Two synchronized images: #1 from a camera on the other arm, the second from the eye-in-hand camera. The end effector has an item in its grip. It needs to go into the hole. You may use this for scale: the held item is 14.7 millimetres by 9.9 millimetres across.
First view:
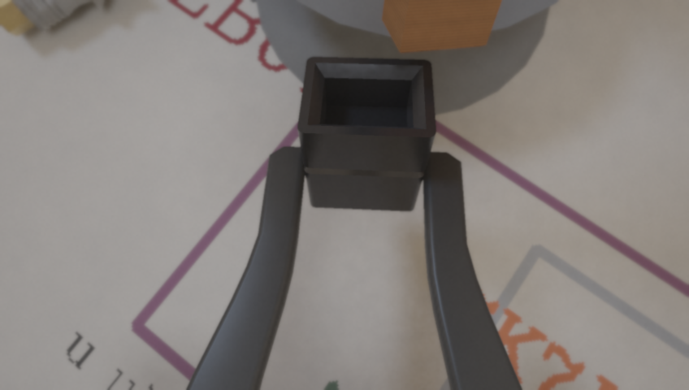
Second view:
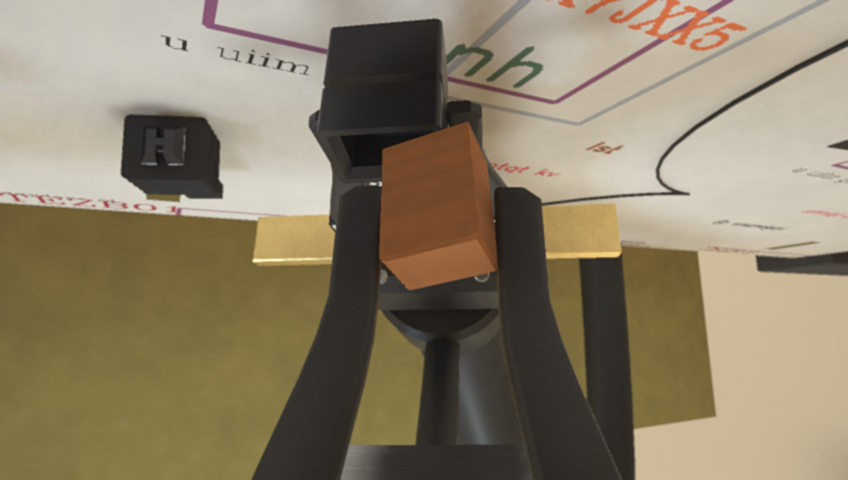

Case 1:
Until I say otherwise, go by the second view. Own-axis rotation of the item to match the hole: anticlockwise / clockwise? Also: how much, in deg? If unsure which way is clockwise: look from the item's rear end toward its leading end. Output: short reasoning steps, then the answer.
Across its leading end, its midline runs from (398, 165) to (474, 141)
Matched to the hole, that would run from (395, 157) to (476, 149)
So it's rolled about 16° anticlockwise
=> clockwise, 16 degrees

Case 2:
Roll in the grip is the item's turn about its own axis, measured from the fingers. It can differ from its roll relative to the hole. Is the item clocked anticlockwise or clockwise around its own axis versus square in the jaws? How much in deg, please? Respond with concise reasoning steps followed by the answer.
Across its leading end, its midline runs from (398, 165) to (474, 141)
Square in the fingers, that would run from (394, 154) to (476, 152)
So it's rolled about 22° anticlockwise
=> anticlockwise, 22 degrees

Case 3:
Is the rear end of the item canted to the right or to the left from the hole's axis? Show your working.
Leading end at (435, 153)
20 mm back along its center line: (440, 253)
If it were straight, that would be at (434, 264)
The difference has a component of 4.6 px to the right
At about 6.73 px/mm, that's 4.6 / 6.73 = 0.7 mm
Its rear end leans asin(0.7 / 20) = 2° that way, so its leading end points to the left
=> right

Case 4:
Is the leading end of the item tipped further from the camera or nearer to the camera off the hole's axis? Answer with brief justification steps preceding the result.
Leading end at (435, 153)
20 mm back along its center line: (440, 253)
If it were straight, that would be at (434, 264)
The difference has a component of 8.8 px nearer to the camera
At about 2.69 px/mm, that's 8.8 / 2.69 = 3.3 mm
Its rear end leans asin(3.3 / 20) = 9° that way, so its leading end points further from the camera
=> further

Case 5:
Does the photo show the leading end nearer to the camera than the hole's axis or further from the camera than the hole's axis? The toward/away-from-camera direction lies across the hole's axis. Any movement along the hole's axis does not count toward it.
nearer

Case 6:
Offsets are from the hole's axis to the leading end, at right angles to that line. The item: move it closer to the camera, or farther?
Farther
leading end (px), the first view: (431, 34)
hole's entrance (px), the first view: (367, 94)
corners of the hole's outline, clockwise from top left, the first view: (324, 70), (413, 72), (414, 120), (319, 117)
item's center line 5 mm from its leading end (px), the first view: (439, 5)
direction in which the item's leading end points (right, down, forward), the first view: [-0.05, 0.62, 0.78]
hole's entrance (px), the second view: (386, 156)
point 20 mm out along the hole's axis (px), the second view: (380, 253)
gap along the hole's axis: 5.6 mm
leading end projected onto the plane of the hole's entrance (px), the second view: (435, 126)
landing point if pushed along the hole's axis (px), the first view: (426, 61)
